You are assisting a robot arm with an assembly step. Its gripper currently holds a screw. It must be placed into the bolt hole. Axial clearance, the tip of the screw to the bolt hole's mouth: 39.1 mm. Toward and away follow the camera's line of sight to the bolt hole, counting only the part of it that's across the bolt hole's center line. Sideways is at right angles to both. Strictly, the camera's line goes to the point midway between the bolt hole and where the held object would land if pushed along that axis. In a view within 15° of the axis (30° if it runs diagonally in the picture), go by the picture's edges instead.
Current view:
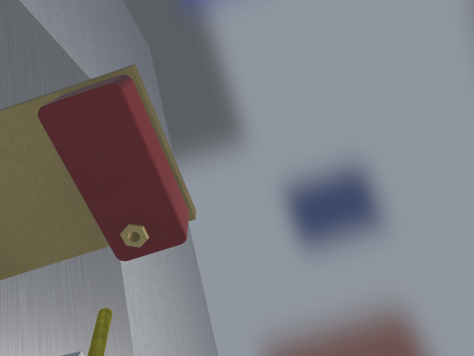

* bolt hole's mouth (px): [134, 237]
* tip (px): [105, 312]
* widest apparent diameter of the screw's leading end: 14 px
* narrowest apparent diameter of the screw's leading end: 11 px
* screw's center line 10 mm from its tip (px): [99, 340]
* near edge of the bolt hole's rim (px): [135, 232]
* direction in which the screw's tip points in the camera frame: [-0.16, -0.38, 0.91]
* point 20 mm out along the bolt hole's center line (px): [123, 270]
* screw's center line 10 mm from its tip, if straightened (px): [96, 341]
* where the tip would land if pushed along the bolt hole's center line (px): [130, 237]
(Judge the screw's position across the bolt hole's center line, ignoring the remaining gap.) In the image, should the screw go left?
No
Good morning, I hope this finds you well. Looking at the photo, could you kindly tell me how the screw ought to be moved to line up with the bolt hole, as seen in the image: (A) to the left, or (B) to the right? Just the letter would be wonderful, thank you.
B
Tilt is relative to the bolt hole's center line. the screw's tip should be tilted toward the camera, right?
yes
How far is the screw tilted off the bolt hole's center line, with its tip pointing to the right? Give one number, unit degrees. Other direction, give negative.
-4.0
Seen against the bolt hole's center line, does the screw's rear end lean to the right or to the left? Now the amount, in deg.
right, 4.0°
